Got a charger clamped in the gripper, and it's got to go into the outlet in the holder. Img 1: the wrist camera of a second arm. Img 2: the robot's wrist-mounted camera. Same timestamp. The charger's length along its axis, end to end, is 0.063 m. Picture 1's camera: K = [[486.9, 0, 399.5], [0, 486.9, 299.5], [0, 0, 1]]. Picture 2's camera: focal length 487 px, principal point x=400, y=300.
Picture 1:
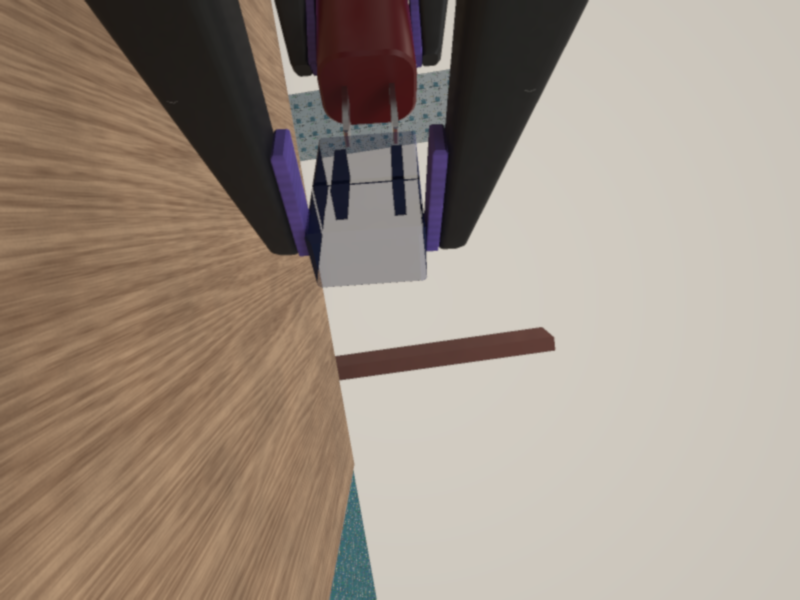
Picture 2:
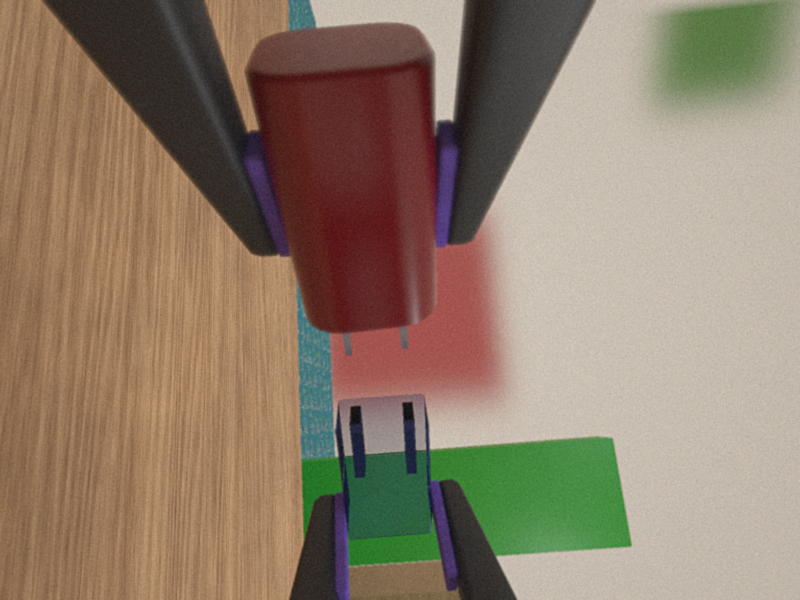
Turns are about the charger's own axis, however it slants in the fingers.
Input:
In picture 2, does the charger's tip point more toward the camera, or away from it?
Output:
Away
